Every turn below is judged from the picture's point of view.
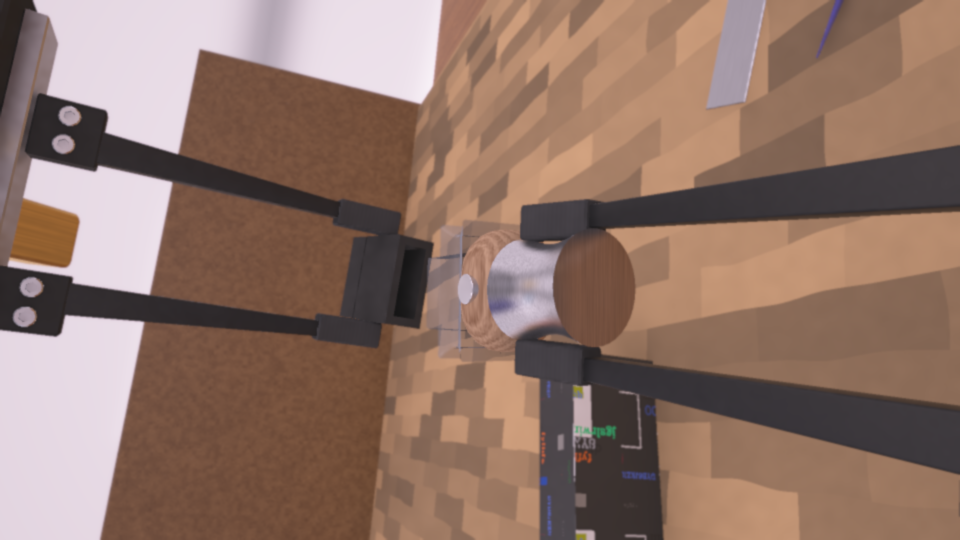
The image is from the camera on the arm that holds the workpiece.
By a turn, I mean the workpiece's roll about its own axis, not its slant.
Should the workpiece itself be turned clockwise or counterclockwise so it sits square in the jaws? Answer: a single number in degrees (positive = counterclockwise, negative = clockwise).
0
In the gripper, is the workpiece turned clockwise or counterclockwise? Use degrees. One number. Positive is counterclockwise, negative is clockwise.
0
